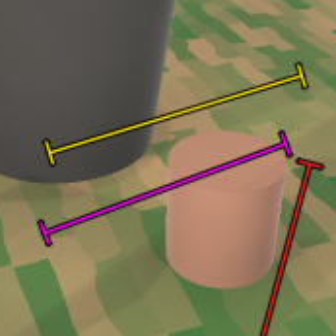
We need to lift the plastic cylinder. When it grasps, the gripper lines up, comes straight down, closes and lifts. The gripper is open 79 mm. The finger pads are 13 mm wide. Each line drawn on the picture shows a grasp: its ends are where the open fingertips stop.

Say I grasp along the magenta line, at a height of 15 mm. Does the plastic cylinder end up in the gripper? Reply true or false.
false
